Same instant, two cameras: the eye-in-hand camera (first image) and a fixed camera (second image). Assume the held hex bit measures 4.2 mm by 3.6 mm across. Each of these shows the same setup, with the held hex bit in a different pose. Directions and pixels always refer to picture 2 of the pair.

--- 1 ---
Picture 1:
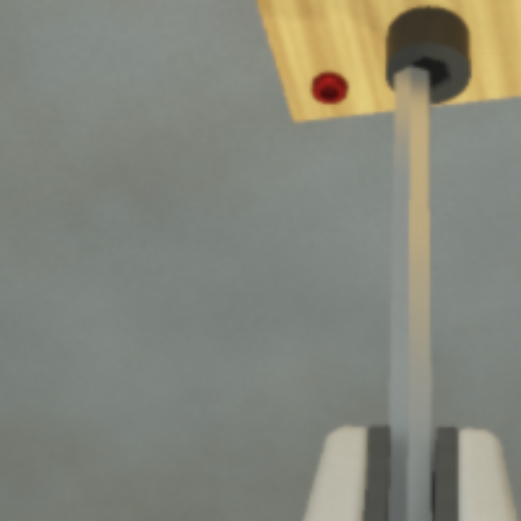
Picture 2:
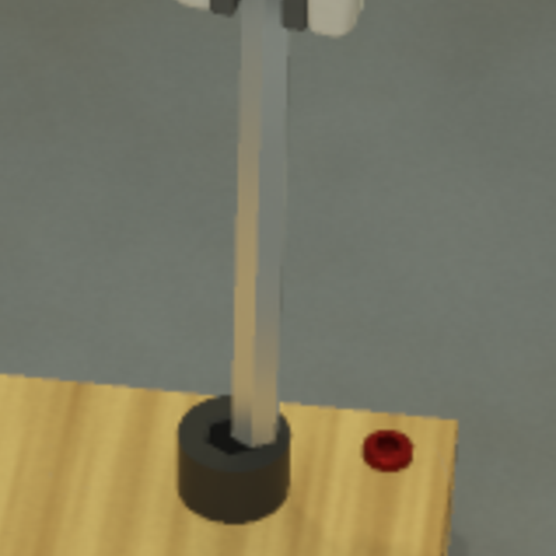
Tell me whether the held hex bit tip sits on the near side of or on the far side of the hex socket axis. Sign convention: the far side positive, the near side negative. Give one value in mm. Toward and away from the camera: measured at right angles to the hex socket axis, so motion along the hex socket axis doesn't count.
-0.1

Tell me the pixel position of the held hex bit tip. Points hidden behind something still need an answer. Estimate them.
[254, 433]

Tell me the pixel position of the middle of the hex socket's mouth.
[234, 433]

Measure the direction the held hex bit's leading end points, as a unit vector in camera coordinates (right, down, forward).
[0.05, 0.77, 0.63]

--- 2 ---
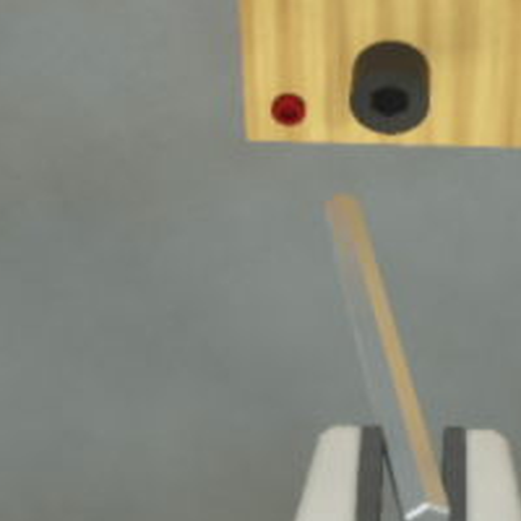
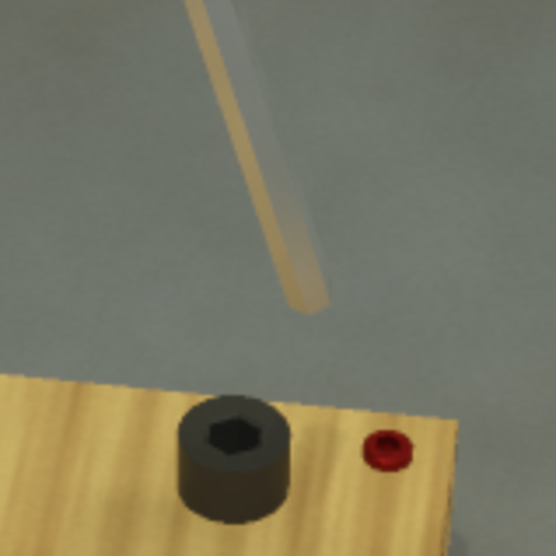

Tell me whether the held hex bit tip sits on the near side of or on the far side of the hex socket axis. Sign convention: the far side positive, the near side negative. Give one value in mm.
8.7

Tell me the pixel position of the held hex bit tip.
[311, 296]

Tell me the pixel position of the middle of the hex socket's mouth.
[234, 433]

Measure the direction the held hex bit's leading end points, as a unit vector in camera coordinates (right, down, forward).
[0.29, 0.58, 0.76]

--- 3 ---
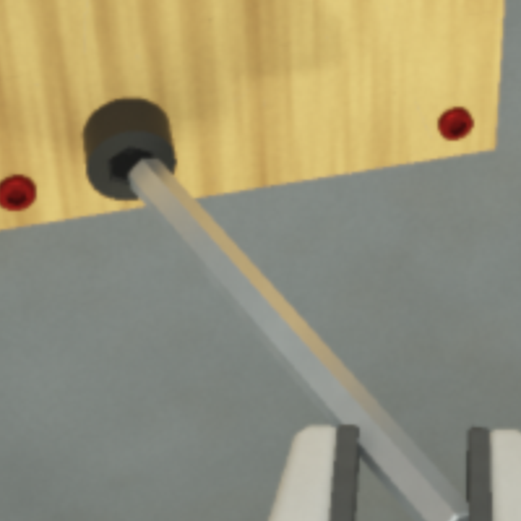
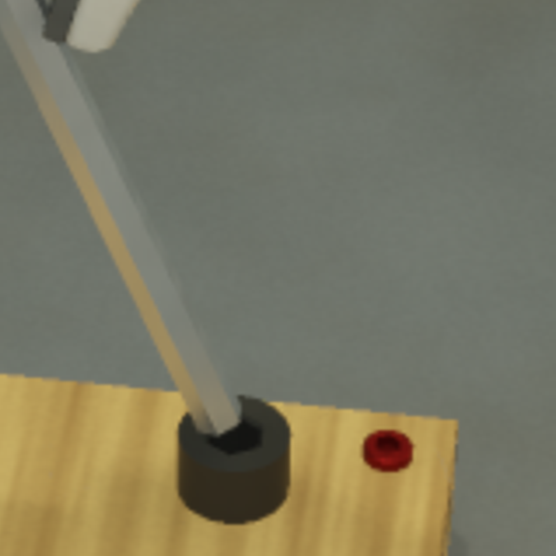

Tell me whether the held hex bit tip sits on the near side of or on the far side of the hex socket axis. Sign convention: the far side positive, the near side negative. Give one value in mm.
0.6

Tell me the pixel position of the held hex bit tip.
[220, 421]

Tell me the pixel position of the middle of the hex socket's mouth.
[234, 433]

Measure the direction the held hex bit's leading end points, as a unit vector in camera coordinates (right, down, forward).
[0.41, 0.74, 0.54]

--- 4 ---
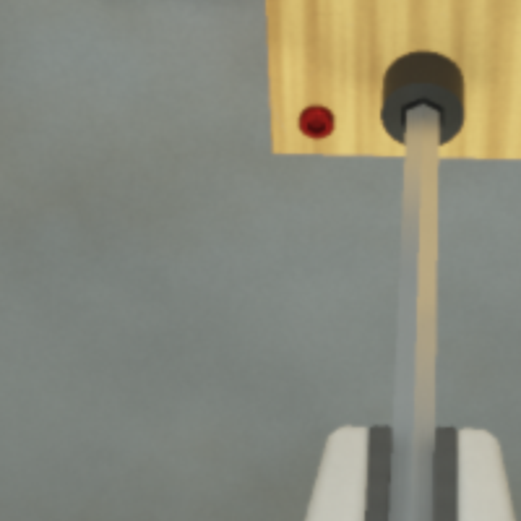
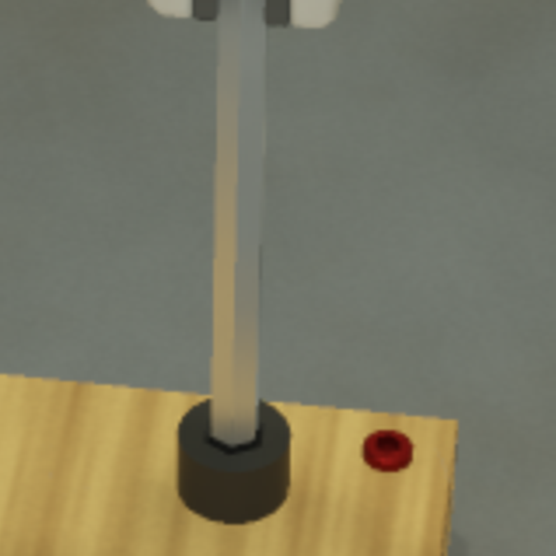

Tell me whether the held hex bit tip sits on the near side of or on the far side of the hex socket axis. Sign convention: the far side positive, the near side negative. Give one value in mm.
0.0

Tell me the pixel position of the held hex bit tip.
[234, 431]

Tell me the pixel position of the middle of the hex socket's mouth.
[234, 433]

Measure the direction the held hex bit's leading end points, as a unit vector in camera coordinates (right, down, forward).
[0.06, 0.76, 0.64]

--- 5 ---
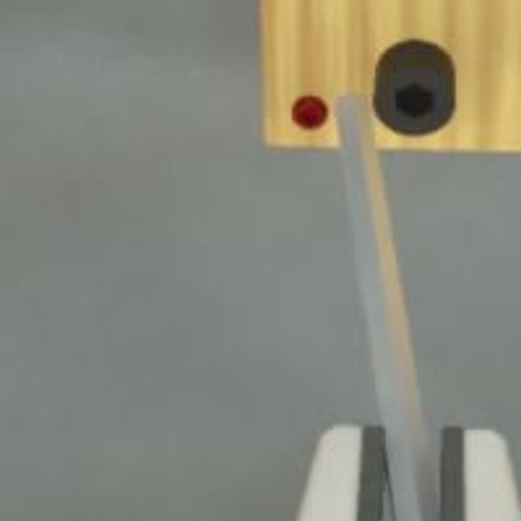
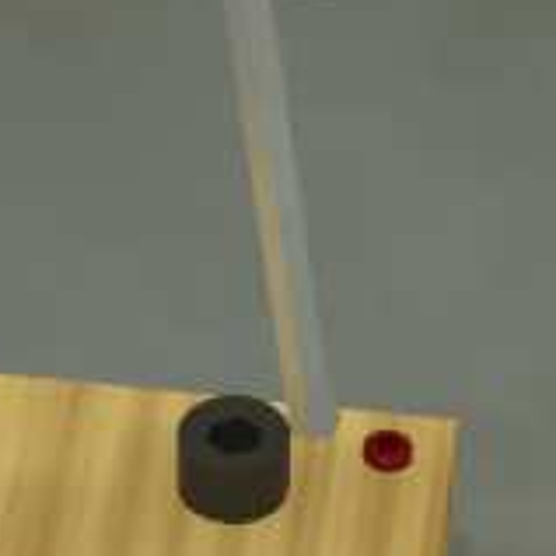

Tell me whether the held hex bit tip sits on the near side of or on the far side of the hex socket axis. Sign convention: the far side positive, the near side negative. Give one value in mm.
-2.6

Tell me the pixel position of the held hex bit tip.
[315, 429]

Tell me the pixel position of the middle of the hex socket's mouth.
[234, 433]

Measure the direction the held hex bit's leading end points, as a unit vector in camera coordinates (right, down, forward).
[0.19, 0.83, 0.52]
